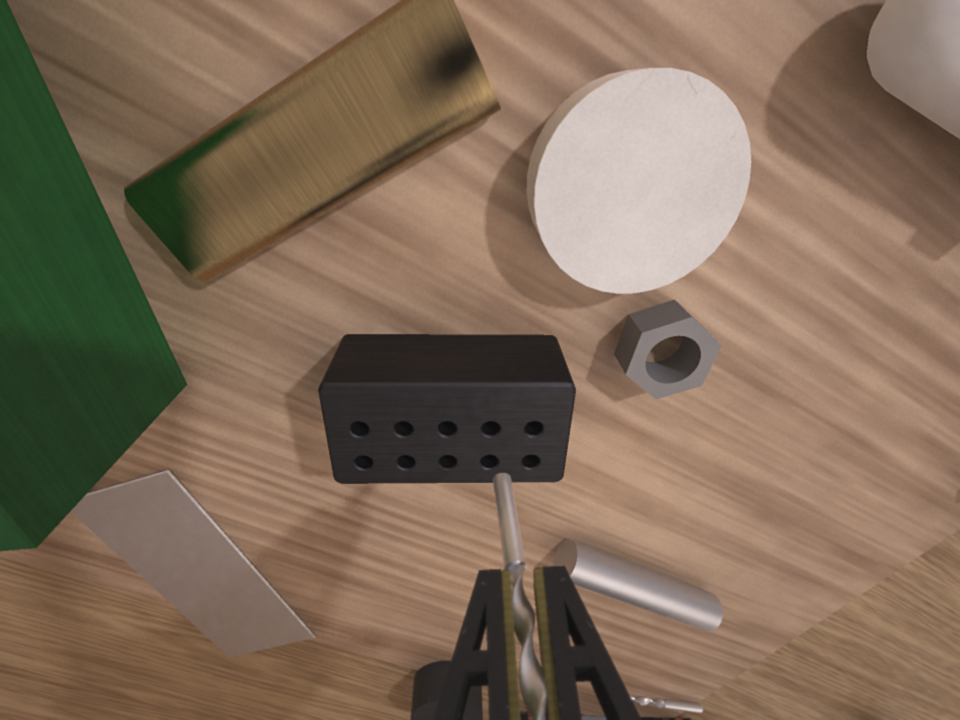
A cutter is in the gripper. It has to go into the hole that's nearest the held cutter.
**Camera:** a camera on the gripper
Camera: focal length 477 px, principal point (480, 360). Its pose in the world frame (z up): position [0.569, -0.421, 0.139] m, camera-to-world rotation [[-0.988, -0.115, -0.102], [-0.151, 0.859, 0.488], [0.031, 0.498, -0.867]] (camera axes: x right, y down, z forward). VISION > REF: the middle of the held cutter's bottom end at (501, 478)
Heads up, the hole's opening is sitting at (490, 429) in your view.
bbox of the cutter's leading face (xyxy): [494, 472, 508, 483]
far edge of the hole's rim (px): (491, 436)
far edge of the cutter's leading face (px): (502, 483)
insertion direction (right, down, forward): [-0.03, -0.50, 0.87]
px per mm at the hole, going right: 3.5
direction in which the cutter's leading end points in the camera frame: [-0.08, -0.53, 0.85]
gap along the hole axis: 22 mm
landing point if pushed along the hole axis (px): (496, 422)
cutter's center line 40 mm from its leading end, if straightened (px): (518, 644)
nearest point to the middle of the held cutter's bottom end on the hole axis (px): (495, 486)
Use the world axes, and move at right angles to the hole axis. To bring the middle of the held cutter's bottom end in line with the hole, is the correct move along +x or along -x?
+x
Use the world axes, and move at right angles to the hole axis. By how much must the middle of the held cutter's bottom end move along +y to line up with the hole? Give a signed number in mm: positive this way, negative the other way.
3
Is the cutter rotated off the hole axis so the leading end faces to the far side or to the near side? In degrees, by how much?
near side, 2.3 degrees
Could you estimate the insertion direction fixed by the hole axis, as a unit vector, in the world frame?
[0.00, 0.00, -1.00]
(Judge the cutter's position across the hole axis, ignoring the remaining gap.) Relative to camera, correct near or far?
Far
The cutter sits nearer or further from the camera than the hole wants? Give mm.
Nearer, 2 mm.
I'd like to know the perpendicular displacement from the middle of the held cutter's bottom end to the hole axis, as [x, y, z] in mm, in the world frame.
[1.1, 2.8, 0.0]
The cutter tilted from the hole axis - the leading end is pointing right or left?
left
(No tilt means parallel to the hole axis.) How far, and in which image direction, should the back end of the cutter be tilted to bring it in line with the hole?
2.3° to the left
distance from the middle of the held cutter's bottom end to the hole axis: 3 mm
